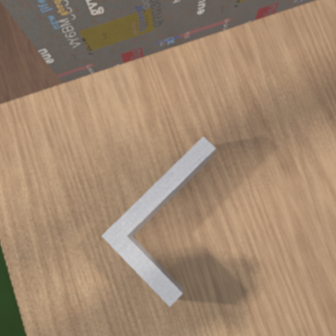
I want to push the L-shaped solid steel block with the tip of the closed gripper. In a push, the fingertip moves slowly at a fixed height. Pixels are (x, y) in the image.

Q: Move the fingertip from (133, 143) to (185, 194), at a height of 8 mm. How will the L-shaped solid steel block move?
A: It slides, and turns clockwise by about 40° (seen from above).
